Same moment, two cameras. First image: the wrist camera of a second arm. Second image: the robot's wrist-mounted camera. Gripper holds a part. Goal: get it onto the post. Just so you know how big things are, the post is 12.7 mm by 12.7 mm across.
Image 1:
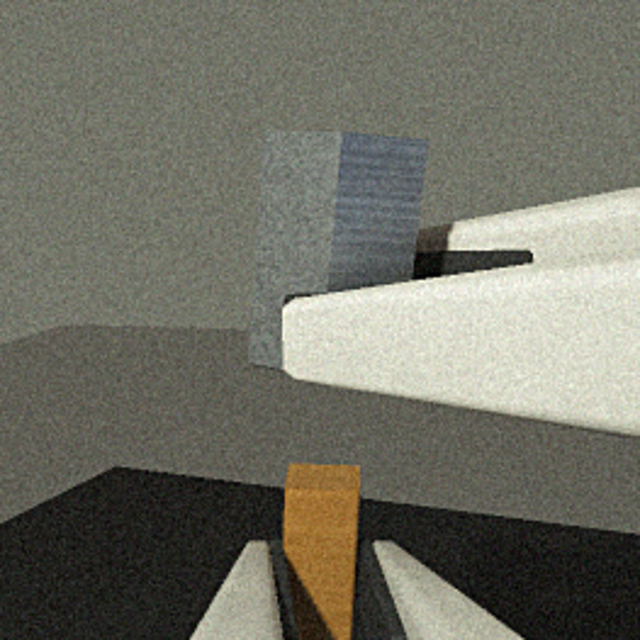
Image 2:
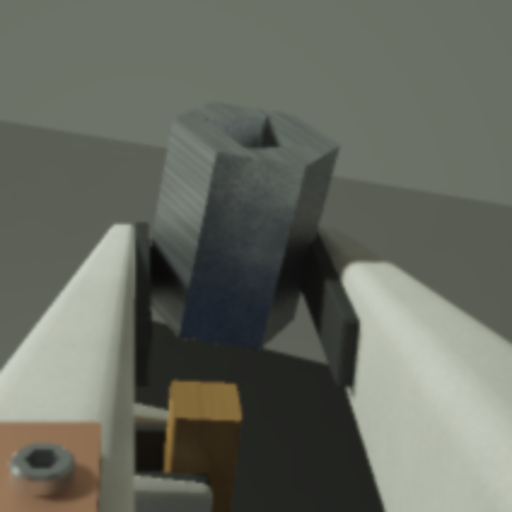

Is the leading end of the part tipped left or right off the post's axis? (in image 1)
left
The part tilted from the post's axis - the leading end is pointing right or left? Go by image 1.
left
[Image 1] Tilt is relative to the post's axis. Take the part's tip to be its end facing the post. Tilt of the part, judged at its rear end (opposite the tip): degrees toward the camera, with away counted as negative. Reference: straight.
-5°
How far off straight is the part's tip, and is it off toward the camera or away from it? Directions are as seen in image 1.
5°, toward the camera
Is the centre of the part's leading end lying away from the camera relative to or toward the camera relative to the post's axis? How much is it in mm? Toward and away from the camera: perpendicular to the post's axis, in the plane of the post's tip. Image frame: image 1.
0 mm
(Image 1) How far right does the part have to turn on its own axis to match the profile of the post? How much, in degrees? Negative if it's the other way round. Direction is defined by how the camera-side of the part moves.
-27
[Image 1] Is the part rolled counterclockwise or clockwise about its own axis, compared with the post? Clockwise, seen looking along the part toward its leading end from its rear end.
counterclockwise
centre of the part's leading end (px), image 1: (326, 365)
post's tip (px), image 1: (323, 476)
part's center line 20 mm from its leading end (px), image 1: (338, 237)
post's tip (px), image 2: (205, 400)
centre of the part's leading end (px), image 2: (217, 309)
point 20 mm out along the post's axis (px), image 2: (215, 306)
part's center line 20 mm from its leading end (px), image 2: (239, 209)
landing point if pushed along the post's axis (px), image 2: (207, 399)
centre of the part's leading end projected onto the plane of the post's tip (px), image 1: (322, 475)
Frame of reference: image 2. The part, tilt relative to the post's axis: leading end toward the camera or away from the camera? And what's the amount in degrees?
3° away
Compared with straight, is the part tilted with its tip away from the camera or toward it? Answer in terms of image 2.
It's tilted with its tip away from the camera.
